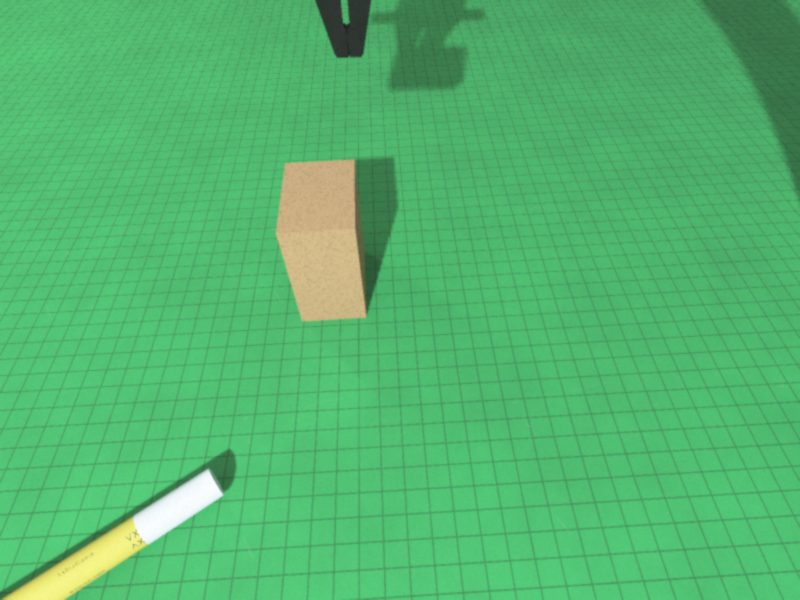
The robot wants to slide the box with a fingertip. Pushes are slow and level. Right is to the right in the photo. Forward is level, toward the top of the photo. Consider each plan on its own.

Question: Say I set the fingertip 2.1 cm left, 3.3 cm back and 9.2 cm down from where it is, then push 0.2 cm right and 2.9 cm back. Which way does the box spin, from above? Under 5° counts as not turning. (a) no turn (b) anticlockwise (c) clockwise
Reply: a

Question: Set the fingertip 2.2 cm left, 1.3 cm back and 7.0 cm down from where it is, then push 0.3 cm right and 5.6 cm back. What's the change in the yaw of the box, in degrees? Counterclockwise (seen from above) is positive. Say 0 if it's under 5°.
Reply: 0

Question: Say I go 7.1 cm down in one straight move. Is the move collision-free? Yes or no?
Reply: Yes
